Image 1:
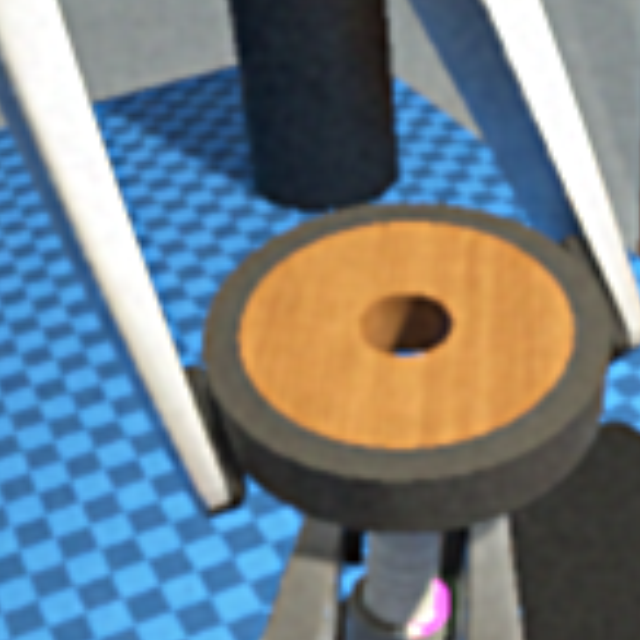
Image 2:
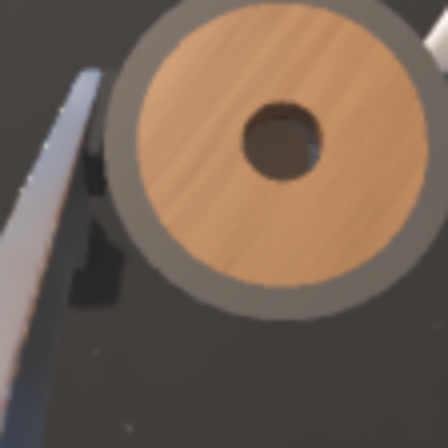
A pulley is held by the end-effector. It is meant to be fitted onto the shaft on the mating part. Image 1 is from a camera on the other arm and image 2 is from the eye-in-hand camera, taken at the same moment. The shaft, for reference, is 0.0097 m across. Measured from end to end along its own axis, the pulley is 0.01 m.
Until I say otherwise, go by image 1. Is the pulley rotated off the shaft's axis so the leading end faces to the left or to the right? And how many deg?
right, 5.9°
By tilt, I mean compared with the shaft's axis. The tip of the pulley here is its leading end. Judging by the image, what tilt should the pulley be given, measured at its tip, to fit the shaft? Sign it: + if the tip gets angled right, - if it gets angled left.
-5.9°
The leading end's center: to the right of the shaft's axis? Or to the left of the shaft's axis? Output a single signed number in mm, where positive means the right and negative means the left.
-2
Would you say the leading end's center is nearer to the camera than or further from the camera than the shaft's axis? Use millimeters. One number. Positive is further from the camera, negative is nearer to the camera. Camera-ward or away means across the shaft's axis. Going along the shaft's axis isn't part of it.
0
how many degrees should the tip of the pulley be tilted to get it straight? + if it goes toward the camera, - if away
+6.5°
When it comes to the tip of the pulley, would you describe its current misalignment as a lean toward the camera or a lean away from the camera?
Away
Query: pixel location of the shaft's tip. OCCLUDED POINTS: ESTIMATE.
[419, 412]
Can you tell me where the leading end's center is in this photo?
[408, 383]
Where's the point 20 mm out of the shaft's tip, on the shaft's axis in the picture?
[435, 276]
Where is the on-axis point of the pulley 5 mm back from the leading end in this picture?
[407, 353]
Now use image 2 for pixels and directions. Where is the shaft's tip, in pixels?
[276, 152]
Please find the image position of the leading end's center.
[281, 155]
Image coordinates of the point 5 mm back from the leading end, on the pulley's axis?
[282, 148]
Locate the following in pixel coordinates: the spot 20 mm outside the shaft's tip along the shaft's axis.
[254, 126]
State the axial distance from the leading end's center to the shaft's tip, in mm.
4 mm
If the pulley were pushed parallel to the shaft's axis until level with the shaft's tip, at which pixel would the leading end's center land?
[285, 160]
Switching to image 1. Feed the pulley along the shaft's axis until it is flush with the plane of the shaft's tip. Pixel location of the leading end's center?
[405, 410]
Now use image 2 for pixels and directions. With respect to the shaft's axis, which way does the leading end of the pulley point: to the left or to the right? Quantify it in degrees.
left, 8.6°
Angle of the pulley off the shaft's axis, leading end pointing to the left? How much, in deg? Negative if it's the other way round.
8.6
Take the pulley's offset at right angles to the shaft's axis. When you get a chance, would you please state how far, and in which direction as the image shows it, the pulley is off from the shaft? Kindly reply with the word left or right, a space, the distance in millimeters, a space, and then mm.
right 1 mm
